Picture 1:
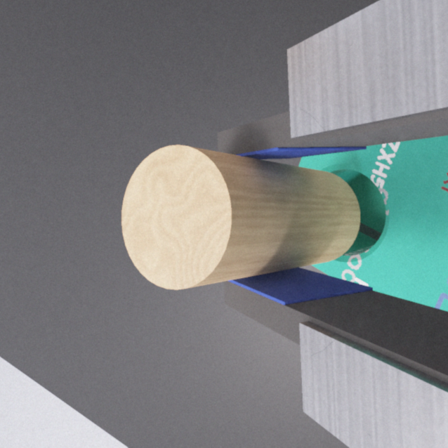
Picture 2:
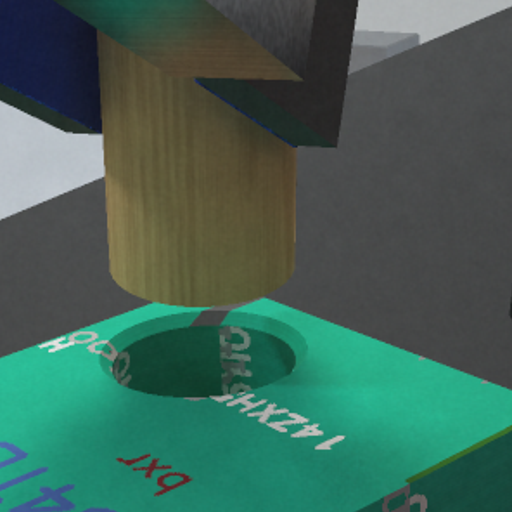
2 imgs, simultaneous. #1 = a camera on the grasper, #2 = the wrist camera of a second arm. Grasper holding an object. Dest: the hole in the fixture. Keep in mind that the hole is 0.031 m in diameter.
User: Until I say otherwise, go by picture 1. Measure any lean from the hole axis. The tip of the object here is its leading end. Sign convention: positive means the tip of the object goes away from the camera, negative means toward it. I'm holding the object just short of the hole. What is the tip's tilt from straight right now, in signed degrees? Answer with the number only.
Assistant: 5
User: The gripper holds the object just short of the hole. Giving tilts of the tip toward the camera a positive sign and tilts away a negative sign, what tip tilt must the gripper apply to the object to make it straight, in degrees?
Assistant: +5°
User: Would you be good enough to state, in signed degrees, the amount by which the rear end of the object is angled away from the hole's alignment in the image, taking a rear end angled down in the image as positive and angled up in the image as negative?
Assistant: -4°
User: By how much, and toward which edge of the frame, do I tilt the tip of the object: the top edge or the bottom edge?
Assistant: 4° toward the top edge
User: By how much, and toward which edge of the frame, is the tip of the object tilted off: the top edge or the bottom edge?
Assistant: 4° toward the bottom edge
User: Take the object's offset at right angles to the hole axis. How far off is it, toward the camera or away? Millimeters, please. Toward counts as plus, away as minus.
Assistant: -1.8 mm
